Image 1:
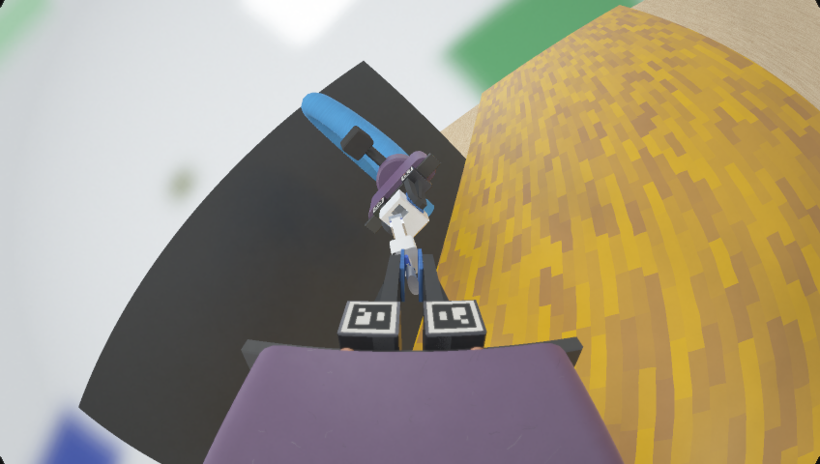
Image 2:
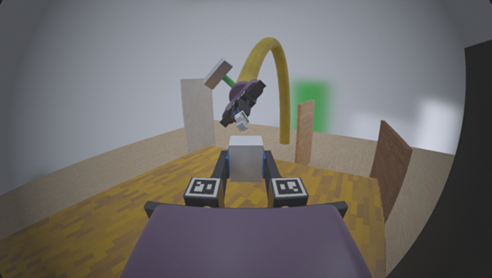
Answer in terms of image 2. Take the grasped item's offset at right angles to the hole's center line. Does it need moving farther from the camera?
Yes.
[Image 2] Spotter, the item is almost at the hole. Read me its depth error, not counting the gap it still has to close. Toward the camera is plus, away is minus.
+6.6 mm
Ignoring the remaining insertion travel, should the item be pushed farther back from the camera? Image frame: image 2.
Yes.
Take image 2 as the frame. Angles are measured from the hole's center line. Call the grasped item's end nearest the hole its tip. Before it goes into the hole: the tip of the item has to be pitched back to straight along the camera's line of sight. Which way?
Away from the lens
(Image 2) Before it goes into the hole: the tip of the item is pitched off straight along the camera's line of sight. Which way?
Toward the lens
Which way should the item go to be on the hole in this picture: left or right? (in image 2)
right
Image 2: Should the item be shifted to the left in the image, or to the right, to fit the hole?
It should be shifted to the right.
